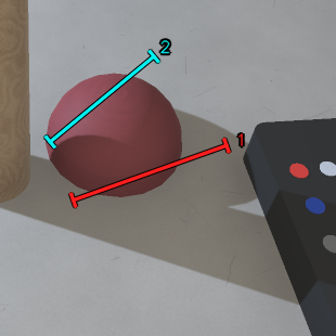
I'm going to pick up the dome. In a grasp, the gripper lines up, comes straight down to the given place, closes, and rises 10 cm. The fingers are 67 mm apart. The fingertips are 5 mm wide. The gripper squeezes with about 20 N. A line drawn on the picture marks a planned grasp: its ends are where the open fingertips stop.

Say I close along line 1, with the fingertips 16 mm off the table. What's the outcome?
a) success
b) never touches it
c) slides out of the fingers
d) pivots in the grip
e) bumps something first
b
